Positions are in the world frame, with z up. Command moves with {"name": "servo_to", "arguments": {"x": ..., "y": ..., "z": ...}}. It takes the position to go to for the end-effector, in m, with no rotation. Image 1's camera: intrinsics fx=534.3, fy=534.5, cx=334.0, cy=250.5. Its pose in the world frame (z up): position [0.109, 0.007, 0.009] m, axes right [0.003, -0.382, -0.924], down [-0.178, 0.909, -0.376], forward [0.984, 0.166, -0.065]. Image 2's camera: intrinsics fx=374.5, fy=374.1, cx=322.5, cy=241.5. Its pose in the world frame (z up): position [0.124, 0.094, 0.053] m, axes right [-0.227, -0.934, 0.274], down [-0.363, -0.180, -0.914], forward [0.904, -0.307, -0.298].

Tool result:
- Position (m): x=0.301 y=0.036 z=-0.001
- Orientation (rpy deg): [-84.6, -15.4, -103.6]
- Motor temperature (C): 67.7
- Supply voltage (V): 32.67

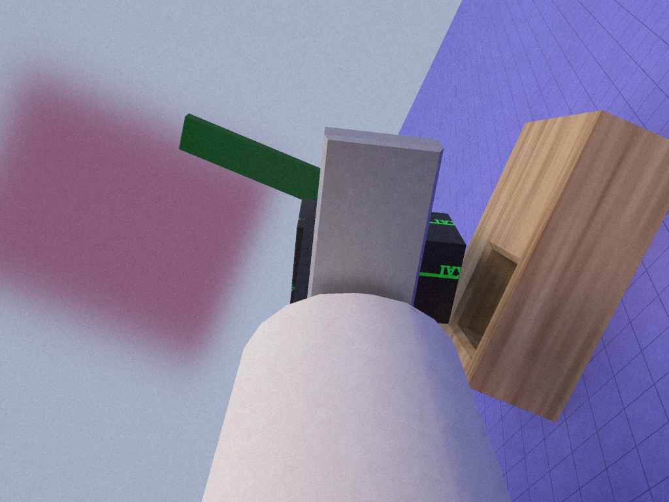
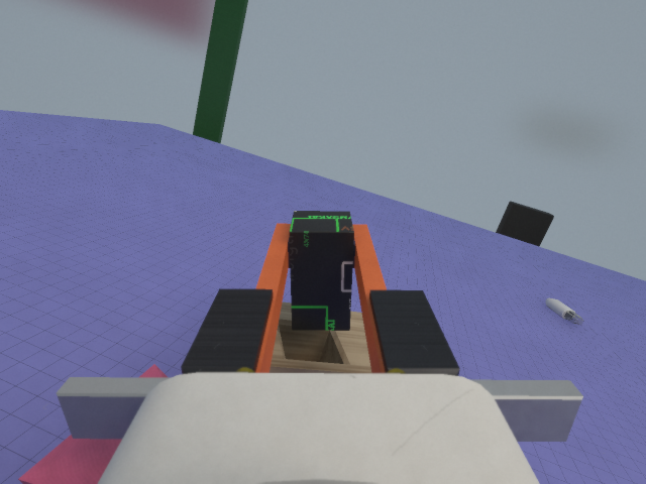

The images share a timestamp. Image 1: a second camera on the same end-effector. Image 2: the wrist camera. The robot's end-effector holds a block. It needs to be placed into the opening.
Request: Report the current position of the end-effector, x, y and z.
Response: x=0.301 y=0.036 z=-0.001
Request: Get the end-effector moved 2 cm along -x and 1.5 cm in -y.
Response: {"name": "servo_to", "arguments": {"x": 0.281, "y": 0.021, "z": -0.001}}
